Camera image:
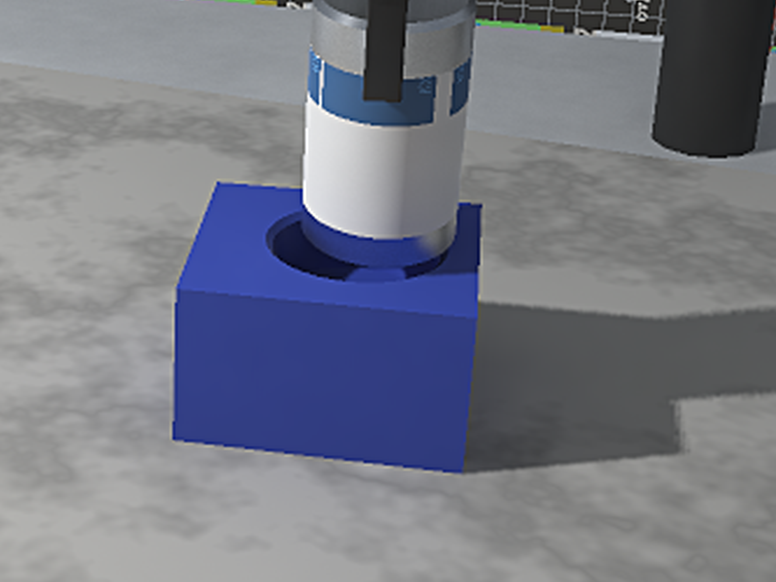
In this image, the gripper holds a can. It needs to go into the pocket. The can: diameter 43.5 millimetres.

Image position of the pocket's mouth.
[356, 242]

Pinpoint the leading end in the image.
[377, 232]

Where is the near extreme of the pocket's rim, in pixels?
[353, 279]

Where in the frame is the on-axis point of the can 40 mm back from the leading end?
[386, 109]

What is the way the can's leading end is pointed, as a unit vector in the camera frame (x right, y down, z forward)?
[0.03, 0.87, 0.49]

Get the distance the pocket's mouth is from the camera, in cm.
52.0 cm

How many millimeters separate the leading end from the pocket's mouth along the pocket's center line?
3.9 mm

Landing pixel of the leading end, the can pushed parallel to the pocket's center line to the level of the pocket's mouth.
[376, 244]

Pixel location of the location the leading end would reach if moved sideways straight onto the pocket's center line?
[357, 230]

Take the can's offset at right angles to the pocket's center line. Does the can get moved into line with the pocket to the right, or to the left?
left

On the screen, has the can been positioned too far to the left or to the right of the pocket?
It has been positioned too far to the right.

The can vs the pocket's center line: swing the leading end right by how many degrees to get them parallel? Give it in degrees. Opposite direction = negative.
0

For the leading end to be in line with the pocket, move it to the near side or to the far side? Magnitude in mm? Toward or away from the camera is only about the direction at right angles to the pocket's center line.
Far side, 0.8 mm

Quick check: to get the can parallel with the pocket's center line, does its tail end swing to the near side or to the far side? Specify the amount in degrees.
Far side, 6 degrees

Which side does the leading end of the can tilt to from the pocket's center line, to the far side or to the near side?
Far side
